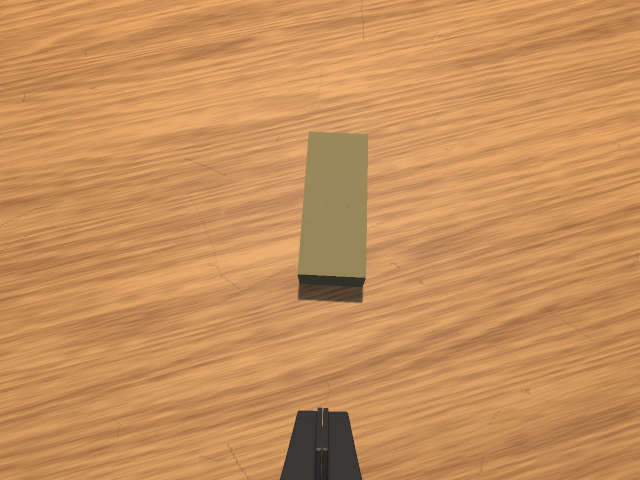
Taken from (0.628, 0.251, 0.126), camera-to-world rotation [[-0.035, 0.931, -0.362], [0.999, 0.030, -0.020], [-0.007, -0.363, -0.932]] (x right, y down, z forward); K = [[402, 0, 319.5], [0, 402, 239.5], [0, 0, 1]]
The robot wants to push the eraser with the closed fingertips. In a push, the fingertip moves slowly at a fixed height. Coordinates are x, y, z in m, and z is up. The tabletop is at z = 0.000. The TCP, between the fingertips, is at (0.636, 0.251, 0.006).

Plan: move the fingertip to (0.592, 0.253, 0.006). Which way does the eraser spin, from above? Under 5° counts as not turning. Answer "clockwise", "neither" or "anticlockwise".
neither

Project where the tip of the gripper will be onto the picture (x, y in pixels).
(331, 271)

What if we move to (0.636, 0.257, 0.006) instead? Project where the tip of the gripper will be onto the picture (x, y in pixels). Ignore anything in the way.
(344, 427)

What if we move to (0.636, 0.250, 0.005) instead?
(318, 425)

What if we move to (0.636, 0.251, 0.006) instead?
(320, 426)
